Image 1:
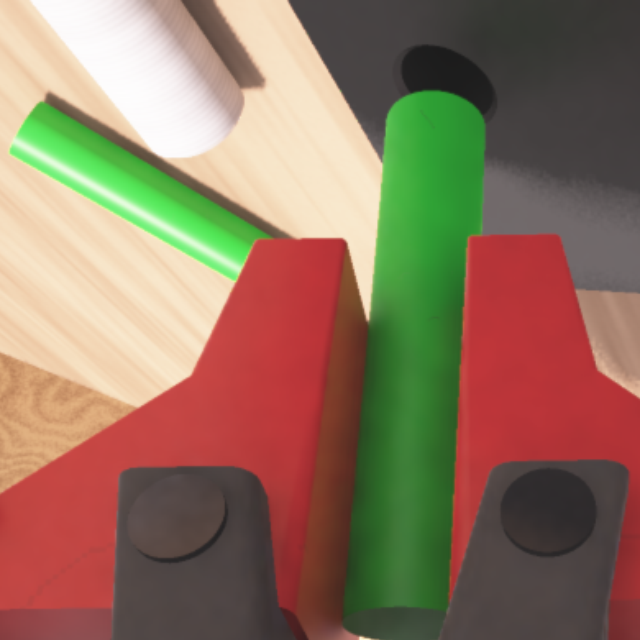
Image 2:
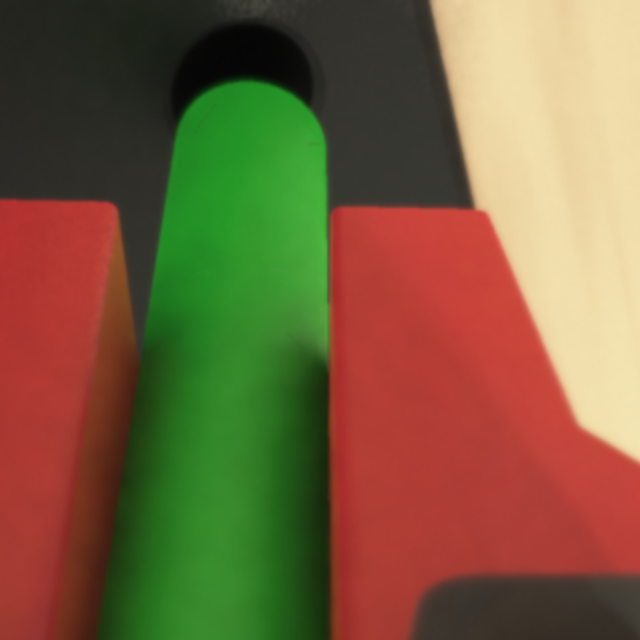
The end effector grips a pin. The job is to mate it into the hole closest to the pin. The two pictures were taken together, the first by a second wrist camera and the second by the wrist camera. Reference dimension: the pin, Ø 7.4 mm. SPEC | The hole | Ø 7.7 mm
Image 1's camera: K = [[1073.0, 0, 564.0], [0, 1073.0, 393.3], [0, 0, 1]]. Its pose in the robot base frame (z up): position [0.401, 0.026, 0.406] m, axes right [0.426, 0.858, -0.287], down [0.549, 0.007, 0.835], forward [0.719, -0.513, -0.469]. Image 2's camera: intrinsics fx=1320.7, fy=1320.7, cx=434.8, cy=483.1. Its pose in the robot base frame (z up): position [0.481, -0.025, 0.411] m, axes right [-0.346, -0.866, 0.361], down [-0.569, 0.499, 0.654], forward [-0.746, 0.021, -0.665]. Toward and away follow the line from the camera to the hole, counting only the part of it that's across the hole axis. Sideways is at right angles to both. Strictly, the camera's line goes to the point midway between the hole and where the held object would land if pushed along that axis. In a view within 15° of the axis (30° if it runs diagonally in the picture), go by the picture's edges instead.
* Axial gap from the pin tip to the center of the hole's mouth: 0.004 m
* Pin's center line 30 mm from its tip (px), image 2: (219, 596)
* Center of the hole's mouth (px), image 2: (246, 98)
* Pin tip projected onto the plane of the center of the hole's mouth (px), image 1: (455, 86)
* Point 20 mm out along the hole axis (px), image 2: (372, 318)
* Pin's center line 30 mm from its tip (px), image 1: (414, 490)

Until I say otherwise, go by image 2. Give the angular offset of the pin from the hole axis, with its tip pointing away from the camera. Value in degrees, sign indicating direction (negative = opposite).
+8

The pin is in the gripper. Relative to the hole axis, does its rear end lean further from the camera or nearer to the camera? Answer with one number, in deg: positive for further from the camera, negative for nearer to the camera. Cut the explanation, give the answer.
-8
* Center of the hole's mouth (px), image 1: (444, 88)
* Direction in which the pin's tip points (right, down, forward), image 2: [-0.07, -0.68, 0.73]
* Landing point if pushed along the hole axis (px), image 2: (228, 110)
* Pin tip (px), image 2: (251, 151)
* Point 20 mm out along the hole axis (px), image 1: (347, 290)

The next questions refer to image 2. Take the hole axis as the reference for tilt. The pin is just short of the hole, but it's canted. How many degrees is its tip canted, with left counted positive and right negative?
-15°

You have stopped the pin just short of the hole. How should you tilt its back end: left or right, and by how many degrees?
Right, 15°
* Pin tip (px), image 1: (436, 126)
